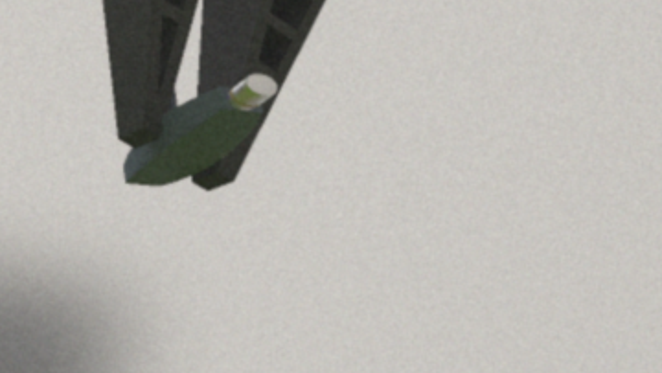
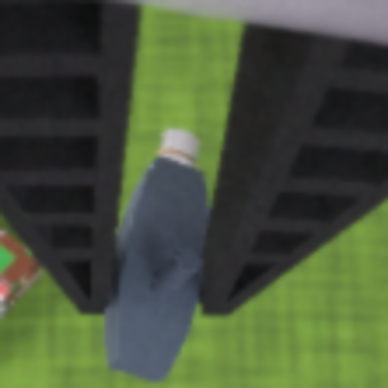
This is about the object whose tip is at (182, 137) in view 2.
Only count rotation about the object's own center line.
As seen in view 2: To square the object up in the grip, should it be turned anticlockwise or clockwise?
Anticlockwise

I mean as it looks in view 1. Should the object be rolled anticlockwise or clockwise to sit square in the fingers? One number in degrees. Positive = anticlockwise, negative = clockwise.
-18.3

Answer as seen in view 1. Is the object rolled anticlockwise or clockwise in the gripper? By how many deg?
Anticlockwise, 18.3°

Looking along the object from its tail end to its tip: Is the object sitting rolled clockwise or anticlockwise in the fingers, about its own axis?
Clockwise
